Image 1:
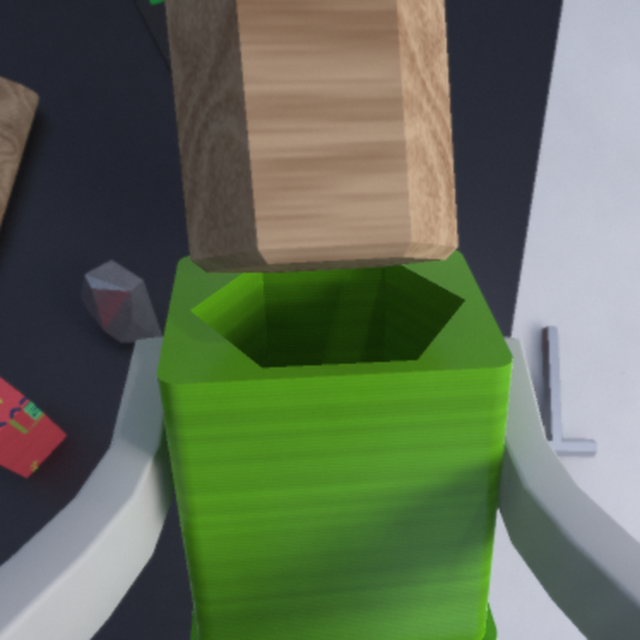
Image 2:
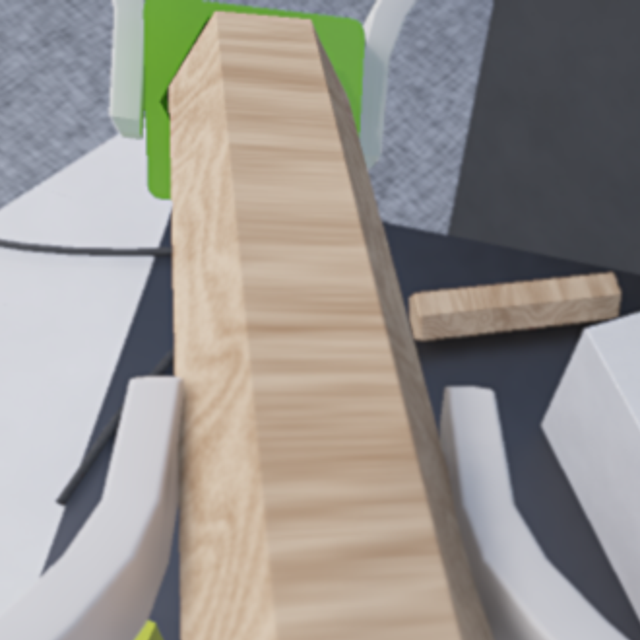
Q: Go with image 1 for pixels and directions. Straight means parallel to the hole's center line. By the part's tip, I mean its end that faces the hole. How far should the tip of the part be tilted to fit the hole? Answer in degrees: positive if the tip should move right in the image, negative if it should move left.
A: -3°
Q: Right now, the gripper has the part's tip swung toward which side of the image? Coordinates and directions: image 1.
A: Right
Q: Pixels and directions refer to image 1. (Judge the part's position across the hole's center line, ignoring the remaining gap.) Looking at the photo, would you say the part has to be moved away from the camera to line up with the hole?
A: Yes
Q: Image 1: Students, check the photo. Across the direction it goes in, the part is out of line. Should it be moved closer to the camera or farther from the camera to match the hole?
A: Farther
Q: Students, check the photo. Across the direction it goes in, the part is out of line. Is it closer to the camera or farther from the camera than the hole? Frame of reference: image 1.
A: Closer
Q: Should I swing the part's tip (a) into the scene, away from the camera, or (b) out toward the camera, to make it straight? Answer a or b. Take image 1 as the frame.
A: a
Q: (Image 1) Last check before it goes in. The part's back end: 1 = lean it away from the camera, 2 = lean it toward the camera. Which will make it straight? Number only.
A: 2
